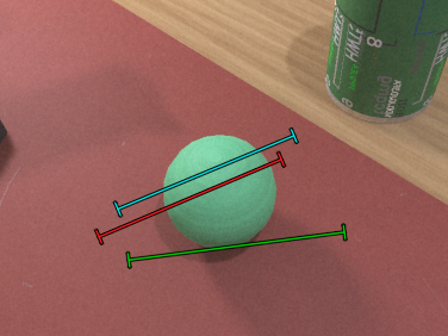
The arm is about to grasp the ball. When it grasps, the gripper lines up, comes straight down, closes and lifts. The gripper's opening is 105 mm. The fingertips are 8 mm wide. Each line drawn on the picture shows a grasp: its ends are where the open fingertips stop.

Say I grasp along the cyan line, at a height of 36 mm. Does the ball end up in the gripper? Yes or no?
Yes
